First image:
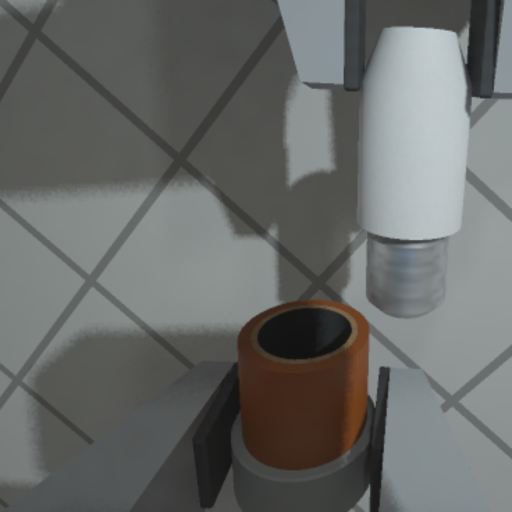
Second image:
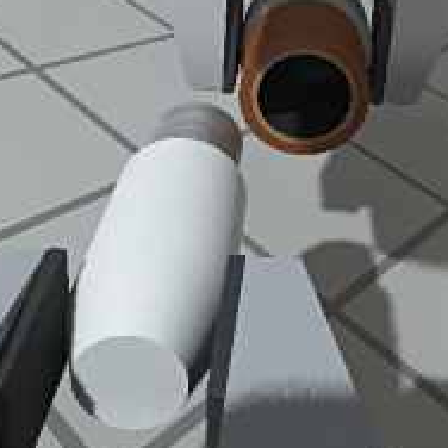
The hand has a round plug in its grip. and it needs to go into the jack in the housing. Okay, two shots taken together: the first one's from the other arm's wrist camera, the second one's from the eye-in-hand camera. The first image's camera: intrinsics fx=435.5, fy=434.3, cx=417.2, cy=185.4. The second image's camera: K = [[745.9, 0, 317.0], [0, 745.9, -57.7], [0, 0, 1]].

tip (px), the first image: (404, 304)
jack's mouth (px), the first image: (305, 331)
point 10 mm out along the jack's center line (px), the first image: (305, 267)
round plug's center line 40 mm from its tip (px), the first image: (418, 41)
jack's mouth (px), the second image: (304, 97)
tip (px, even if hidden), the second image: (199, 135)
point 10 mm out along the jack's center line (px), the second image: (303, 134)
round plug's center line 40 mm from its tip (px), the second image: (133, 371)
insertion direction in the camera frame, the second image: [-0.01, -0.27, 0.96]
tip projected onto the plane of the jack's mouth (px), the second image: (200, 130)
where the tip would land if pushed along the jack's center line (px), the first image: (404, 312)
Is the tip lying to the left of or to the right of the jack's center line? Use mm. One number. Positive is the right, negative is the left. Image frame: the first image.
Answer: 14.8
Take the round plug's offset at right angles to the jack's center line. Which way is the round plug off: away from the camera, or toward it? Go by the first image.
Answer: away
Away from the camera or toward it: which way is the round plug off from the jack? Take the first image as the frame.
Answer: away
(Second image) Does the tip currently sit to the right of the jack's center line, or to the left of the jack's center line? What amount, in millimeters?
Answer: left, 13.7 mm
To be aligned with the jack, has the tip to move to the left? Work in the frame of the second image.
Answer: no
